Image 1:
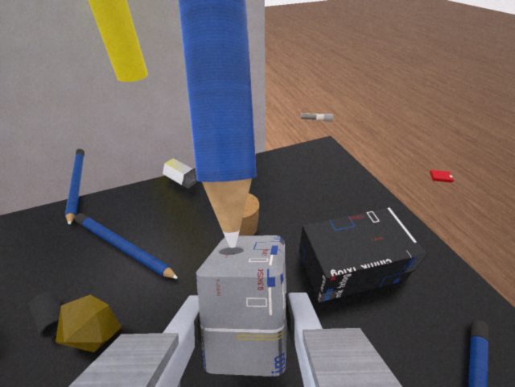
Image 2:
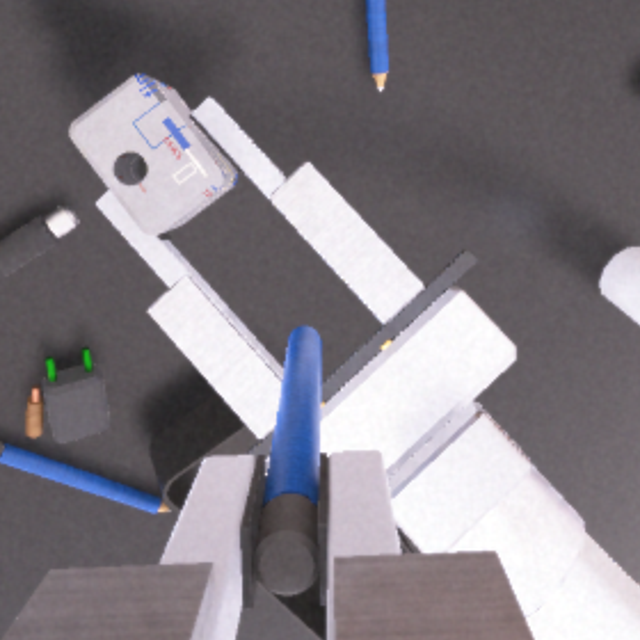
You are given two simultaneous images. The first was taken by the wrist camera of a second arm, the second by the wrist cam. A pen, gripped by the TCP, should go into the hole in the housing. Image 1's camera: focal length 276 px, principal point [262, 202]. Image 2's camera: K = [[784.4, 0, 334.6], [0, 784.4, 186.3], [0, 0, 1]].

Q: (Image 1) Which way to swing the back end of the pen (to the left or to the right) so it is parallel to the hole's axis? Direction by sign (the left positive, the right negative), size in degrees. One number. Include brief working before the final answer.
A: Leading end at [232, 246]
30 mm back along its center line: [217, 65]
If it were straight, that would be at [221, 67]
The difference has a component of 3.8 px to the left
At about 6.37 px/mm, that's 3.8 / 6.37 = 0.6 mm
Its back end leans asin(0.6 / 30) = 1° that way, so its leading end points to the right
Final answer: -1

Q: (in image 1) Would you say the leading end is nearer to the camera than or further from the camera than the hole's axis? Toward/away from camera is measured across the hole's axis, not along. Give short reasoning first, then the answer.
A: Image 1: leading end at [232, 246], hole at [231, 250]
Image 2: leading end at [305, 332], hole at [129, 168]
Let g be the gap along the axis, d the offset away from image 1's camera, and s the offset to the right in image 1
s ≈ 0.4 mm
In image 1 it looks 0.6 mm out along the axis: 0.95 g + 0.33 d = 0.6
In image 2 it looks -54.9 mm out along the axis: 0.25 g + 0.74 d - 0.63 s = -54.9
Solving: g = 29.8 mm, d = -83.9 mm
Final answer: nearer
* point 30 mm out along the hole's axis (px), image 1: [227, 189]
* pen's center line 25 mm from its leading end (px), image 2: [303, 352]
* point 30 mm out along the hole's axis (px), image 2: [106, 169]
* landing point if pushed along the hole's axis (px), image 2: [307, 315]
